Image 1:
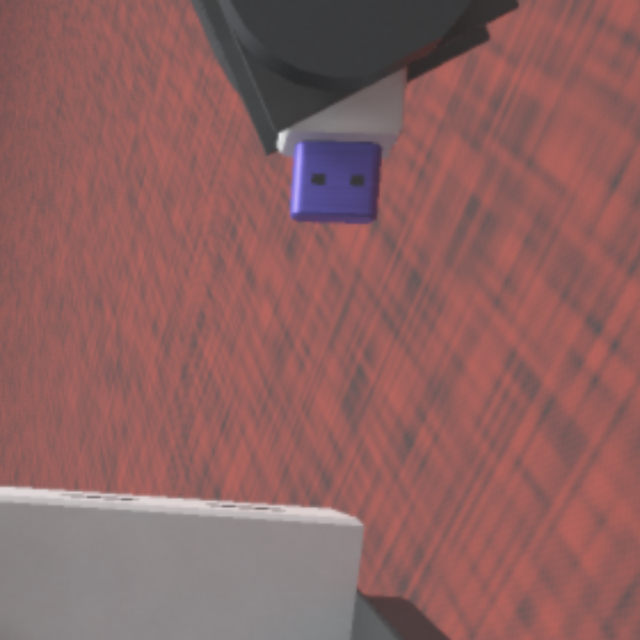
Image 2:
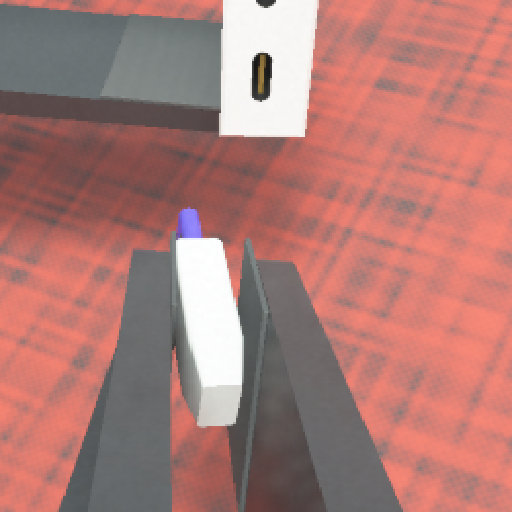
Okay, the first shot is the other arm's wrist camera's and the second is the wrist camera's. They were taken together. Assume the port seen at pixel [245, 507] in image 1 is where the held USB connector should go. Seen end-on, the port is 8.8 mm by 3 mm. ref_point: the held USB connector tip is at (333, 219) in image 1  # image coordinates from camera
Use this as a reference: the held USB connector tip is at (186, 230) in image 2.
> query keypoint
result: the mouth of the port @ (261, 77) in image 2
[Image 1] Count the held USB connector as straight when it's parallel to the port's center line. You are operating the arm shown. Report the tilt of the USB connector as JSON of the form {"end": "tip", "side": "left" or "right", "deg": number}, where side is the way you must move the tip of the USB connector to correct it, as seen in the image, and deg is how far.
{"end": "tip", "side": "left", "deg": 2}
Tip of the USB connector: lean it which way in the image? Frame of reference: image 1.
Left
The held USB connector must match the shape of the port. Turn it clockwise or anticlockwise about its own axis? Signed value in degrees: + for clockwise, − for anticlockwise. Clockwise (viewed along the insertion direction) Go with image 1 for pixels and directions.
-5
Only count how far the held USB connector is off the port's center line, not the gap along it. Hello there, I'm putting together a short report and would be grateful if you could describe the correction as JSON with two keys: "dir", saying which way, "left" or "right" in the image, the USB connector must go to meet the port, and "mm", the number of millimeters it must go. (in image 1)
{"dir": "left", "mm": 5.6}
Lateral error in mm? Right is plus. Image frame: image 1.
5.6 mm
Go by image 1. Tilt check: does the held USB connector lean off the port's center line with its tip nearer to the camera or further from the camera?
nearer
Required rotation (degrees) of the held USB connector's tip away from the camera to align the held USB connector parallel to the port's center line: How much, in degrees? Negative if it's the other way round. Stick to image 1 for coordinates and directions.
10
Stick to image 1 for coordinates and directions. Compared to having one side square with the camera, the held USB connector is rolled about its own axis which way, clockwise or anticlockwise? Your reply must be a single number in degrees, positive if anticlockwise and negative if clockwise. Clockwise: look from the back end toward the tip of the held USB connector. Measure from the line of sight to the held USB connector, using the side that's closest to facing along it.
8
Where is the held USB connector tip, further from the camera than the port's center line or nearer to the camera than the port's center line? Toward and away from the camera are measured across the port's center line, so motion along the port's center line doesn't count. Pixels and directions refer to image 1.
nearer
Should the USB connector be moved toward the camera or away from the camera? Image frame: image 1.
away from the camera
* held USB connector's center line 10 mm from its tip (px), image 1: (340, 113)
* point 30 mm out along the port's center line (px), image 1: (276, 218)
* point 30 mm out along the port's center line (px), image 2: (262, 218)
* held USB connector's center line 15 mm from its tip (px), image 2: (201, 312)
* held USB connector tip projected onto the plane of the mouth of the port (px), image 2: (194, 97)
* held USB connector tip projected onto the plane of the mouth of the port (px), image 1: (299, 518)
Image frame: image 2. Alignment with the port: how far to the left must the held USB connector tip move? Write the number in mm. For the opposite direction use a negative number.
-10.0
